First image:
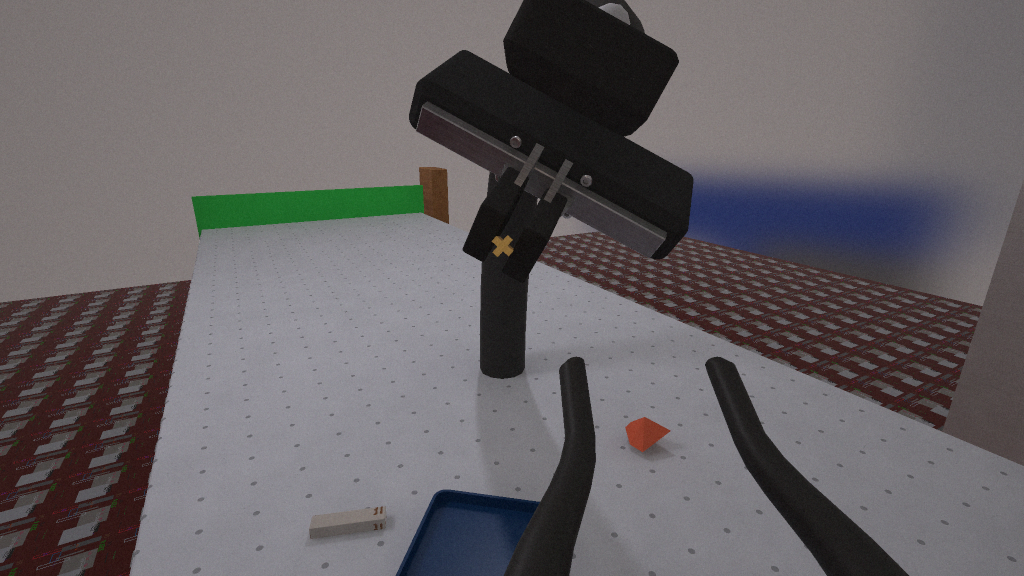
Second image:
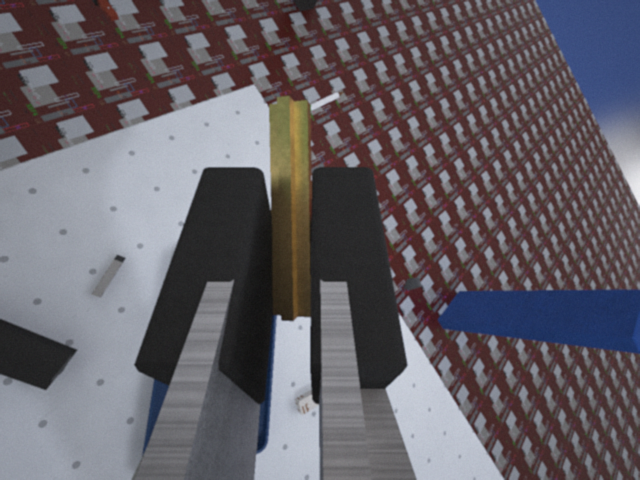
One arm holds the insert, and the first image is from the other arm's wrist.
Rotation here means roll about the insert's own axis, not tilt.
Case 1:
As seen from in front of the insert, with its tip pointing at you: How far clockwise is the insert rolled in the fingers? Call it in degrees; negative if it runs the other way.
13

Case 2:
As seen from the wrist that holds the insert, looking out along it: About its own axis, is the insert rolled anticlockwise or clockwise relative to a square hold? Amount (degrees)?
13° anticlockwise

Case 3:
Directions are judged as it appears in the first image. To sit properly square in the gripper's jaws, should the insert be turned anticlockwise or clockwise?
Anticlockwise

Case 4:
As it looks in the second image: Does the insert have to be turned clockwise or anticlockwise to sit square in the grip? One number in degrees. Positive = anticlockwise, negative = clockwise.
-13
